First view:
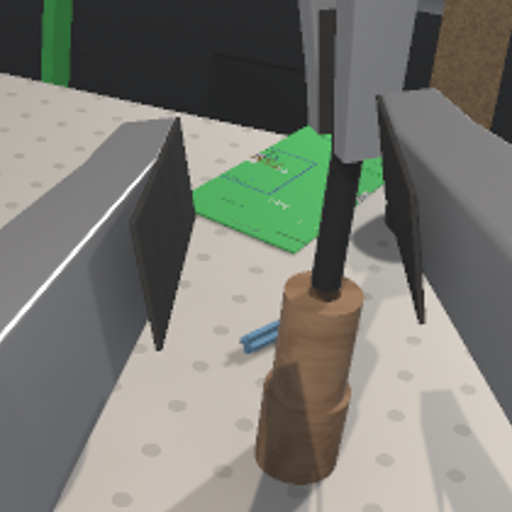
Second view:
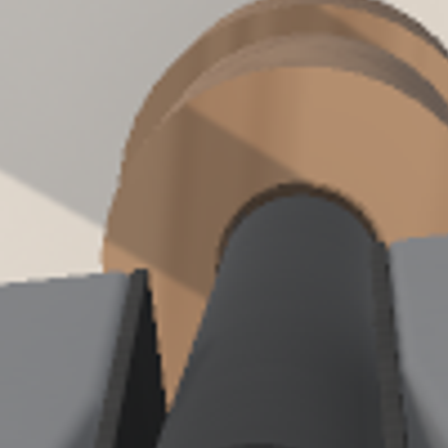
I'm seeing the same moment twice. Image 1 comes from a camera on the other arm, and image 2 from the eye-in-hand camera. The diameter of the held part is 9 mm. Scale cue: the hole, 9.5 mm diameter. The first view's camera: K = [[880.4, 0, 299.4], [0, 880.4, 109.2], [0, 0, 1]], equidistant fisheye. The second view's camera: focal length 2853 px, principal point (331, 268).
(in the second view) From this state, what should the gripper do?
It's lined up and straight, so guide it straight in.
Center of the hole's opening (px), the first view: (324, 292)
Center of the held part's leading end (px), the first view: (325, 286)
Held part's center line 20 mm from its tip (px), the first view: (335, 226)
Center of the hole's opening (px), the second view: (302, 267)
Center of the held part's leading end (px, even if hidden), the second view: (301, 271)
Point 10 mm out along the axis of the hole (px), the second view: (299, 292)
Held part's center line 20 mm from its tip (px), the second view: (293, 324)
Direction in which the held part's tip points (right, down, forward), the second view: [0.01, -0.13, 0.99]
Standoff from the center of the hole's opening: 2 mm
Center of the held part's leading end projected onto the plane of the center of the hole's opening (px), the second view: (301, 266)
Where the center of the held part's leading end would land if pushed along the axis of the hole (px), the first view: (324, 292)
